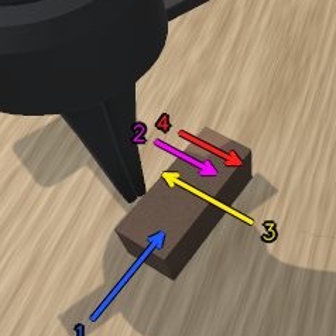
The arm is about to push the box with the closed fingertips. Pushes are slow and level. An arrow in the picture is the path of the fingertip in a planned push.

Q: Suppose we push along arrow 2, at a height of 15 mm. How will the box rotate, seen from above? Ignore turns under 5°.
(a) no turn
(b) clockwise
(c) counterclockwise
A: b
